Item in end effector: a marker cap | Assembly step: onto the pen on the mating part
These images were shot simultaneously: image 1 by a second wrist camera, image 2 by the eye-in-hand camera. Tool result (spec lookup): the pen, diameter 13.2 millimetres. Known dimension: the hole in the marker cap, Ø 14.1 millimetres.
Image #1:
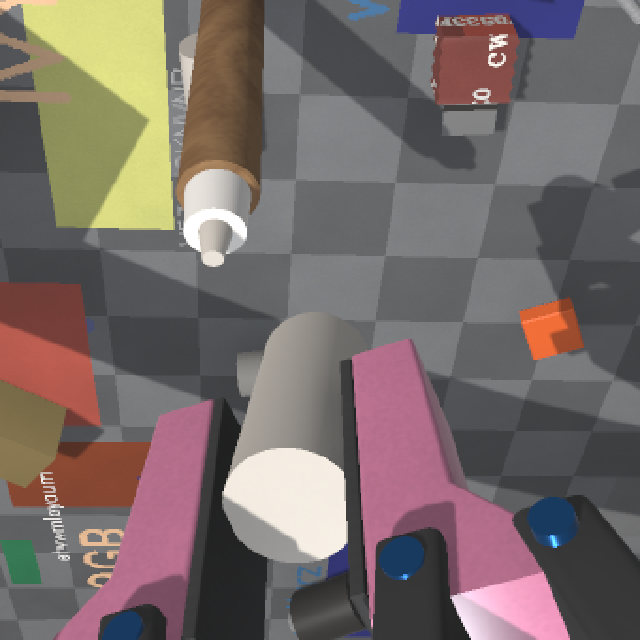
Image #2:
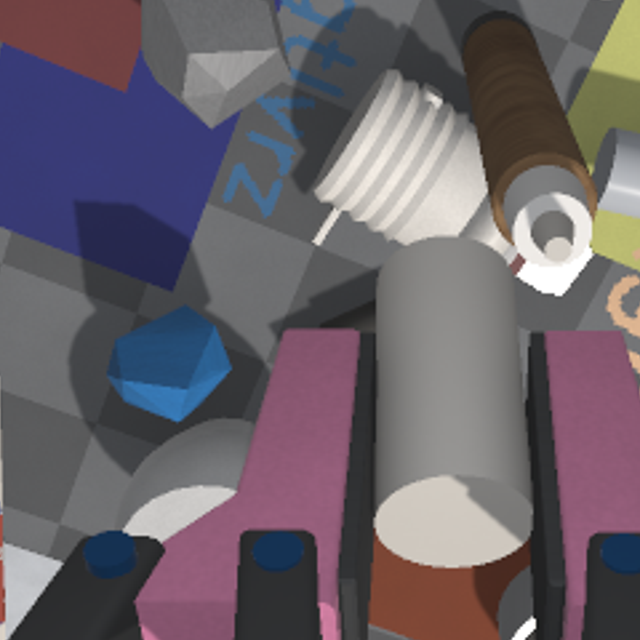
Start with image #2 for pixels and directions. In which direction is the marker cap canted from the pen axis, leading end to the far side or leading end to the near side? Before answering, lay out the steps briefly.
Leading end at (445, 284)
30 mm back along its center line: (452, 476)
If it were straight, that would be at (455, 399)
The difference has a component of 84.8 px to the far side
At about 8.06 px/mm, that's 84.8 / 8.06 = 10.5 mm
Its tail end leans asin(10.5 / 30) = 20° that way, so its leading end points to the near side
Answer: near side
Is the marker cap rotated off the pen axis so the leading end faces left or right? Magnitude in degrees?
4° right
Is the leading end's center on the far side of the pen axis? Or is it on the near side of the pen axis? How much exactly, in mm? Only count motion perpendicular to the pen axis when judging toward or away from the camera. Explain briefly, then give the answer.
Image #2: leading end at (445, 284), pen at (558, 249)
Image #1: leading end at (317, 359), pen at (213, 259)
Let g be the gap along the axis, d the offset away from image #2's camera, and s the offset to the right in image #2
s ≈ -15.7 mm
In image #2 it looks 0.0 mm out along the axis: 0.39 g + 0.91 d + 0.1 s = 0.0
In image #1 it looks 14.9 mm out along the axis: 0.69 g - 0.56 d + 0.47 s = 14.9
Solving: g = 25.0 mm, d = -9.0 mm
Answer: 9.0 mm to the near side
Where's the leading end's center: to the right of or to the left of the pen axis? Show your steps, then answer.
Leading end at (445, 284), pen at (558, 249)
Gap along the axis ≈ 25.0 mm
Pushed straight on, it lands at (438, 214)
Its miss has a component of 110.2 px left
Scale that way ≈ 7.02 px/mm
Offset = 110.2 / 7.02 = 15.7 mm
Answer: left
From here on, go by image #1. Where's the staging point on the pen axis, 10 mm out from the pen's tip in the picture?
(210, 298)
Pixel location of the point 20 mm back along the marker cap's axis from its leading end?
(304, 431)
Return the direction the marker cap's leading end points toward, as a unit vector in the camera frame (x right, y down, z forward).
[0.10, -0.33, 0.94]
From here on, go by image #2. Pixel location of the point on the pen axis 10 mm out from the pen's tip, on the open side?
(566, 277)
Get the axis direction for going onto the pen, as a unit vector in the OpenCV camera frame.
[-0.01, -0.48, 0.88]
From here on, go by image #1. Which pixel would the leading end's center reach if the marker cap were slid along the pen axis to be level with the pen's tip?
(312, 253)
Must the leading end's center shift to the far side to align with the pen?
yes
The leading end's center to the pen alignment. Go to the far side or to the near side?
far side
